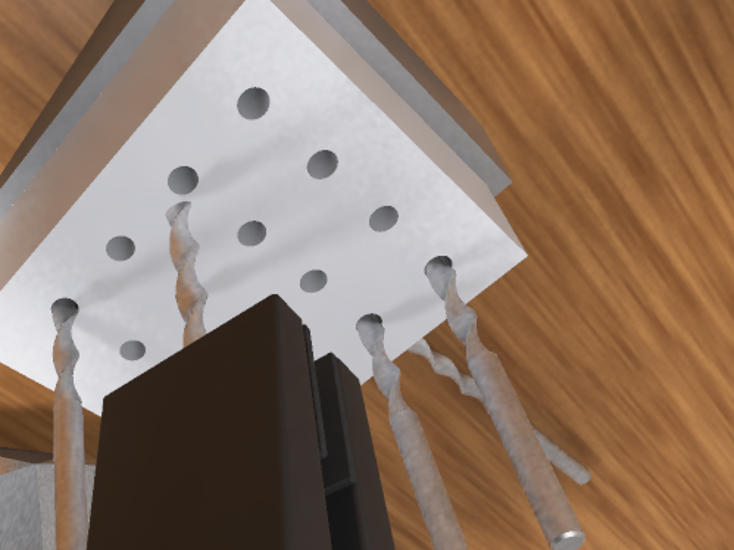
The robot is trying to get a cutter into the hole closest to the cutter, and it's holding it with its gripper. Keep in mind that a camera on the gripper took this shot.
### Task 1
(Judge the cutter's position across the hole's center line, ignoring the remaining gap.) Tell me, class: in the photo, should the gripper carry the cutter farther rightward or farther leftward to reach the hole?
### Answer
It should carry it farther rightward.
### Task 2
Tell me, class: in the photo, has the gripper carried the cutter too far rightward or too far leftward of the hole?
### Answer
It has carried it too far leftward.
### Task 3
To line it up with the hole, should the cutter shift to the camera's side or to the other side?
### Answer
the camera's side
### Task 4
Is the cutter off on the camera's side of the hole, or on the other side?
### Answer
the other side
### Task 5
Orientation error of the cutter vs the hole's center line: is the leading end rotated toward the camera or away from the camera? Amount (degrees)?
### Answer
1° toward
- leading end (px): (178, 209)
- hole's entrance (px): (183, 180)
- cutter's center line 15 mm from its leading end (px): (190, 286)
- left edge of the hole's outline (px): (167, 183)
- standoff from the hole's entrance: 2.3 mm
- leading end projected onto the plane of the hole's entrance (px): (176, 198)
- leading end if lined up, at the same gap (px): (184, 190)
